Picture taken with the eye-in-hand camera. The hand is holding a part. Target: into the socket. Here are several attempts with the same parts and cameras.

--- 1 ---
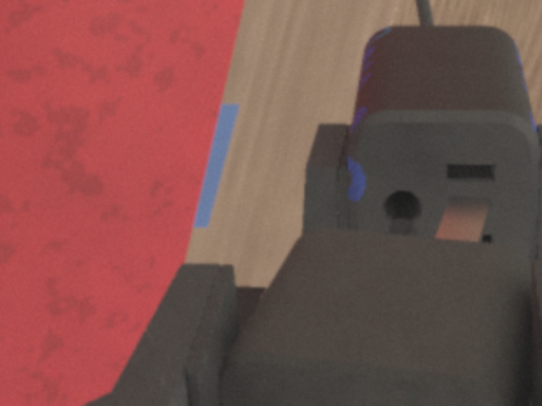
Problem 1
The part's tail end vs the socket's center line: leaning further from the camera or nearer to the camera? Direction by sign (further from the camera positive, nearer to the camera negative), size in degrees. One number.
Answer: +2
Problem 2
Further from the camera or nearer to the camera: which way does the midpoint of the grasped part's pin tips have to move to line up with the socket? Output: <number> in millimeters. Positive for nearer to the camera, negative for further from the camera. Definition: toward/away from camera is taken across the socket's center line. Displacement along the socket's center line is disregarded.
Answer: +0.3
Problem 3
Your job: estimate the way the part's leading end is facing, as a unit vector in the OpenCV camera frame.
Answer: [0.23, -0.31, 0.92]

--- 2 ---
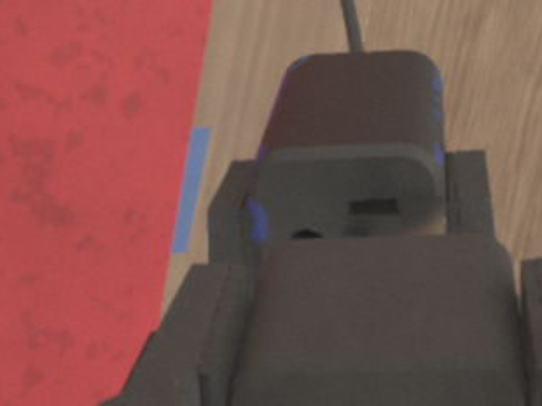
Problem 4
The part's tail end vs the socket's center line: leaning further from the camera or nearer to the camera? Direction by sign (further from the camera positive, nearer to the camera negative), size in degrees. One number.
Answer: 0
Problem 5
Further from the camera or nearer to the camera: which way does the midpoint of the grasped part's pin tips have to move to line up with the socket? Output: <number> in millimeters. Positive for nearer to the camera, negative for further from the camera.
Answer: -2.5
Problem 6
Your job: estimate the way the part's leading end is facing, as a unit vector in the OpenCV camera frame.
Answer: [0.03, -0.29, 0.96]

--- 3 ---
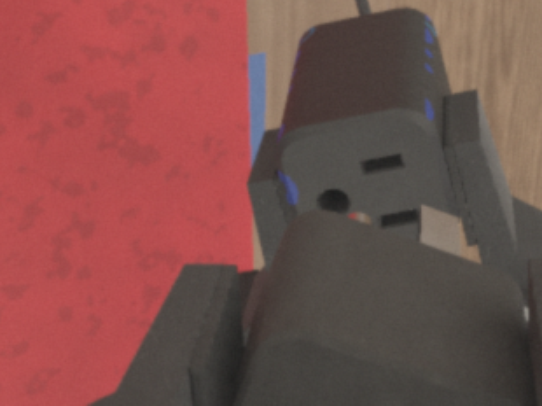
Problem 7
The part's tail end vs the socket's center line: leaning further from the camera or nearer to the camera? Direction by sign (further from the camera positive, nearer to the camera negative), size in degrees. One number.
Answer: -8
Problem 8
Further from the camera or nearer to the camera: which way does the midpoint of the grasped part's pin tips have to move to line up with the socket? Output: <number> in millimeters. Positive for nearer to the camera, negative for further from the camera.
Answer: -14.5
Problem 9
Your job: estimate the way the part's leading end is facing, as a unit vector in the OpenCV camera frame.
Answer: [0.03, -0.29, 0.96]

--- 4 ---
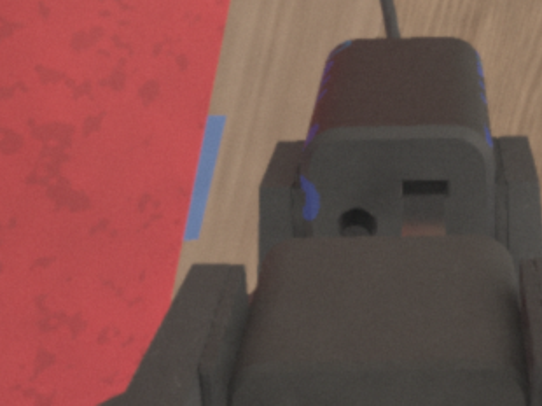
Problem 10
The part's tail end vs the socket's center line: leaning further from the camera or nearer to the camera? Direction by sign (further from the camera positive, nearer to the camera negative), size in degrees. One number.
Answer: 0
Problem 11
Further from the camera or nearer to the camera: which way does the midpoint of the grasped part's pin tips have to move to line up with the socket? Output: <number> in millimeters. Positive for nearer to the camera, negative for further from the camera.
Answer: 0.0
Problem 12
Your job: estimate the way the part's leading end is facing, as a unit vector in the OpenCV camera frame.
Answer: [0.03, -0.29, 0.96]

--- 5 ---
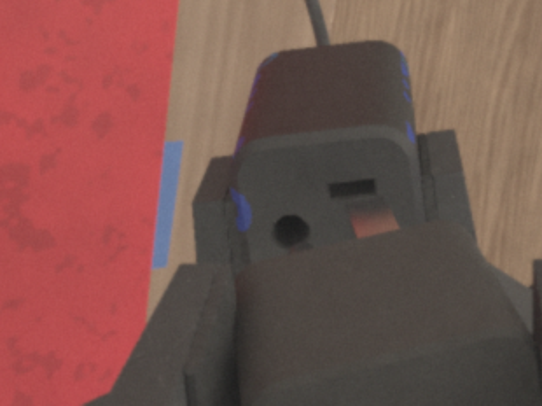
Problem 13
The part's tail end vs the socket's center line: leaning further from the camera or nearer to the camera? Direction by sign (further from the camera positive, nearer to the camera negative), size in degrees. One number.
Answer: -3
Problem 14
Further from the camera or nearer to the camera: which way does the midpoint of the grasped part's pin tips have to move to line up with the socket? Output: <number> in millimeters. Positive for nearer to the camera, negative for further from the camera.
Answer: -1.3
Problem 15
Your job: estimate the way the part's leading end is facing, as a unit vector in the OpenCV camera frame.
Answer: [-0.21, -0.24, 0.95]

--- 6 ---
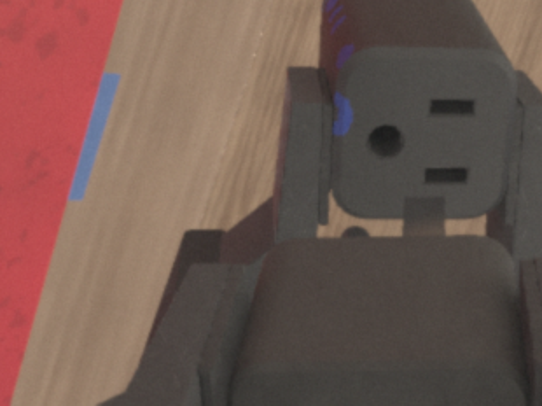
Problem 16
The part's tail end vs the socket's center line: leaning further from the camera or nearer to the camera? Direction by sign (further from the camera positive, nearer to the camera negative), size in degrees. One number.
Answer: -2
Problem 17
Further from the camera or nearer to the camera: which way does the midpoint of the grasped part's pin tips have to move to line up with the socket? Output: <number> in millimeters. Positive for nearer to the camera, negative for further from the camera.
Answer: +6.5
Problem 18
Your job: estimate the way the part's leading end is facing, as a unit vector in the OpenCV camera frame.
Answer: [0.03, -0.29, 0.96]

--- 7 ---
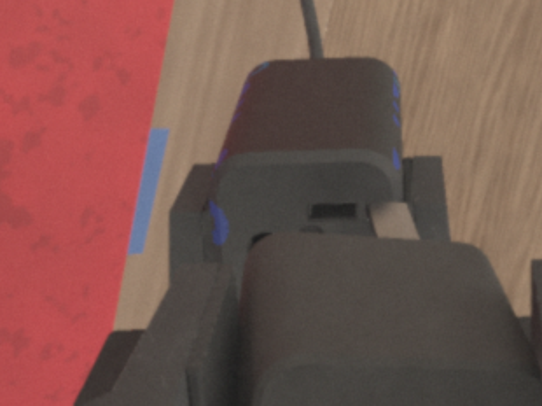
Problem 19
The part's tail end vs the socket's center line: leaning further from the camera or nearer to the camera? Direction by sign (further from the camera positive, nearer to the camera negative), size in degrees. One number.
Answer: -1
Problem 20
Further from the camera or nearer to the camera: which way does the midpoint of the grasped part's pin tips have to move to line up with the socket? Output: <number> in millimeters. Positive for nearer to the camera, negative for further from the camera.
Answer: -5.0
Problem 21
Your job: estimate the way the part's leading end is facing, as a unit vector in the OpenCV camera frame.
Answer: [-0.17, -0.28, 0.95]

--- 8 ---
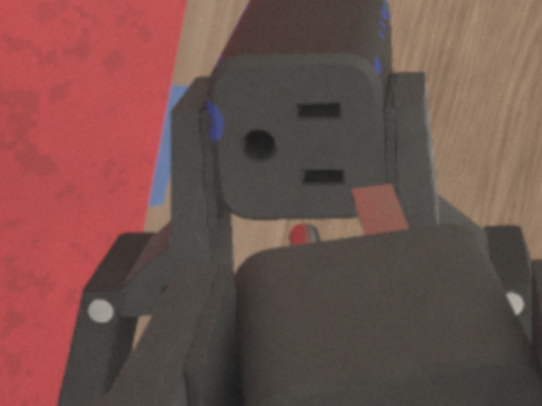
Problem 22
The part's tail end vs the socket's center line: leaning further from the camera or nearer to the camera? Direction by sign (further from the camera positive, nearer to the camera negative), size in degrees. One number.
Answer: 0
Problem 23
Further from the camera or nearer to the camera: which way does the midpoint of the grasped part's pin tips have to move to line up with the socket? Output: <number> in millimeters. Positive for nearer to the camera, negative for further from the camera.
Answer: +0.6
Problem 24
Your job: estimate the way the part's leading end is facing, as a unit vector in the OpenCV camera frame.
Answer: [-0.20, -0.34, 0.92]
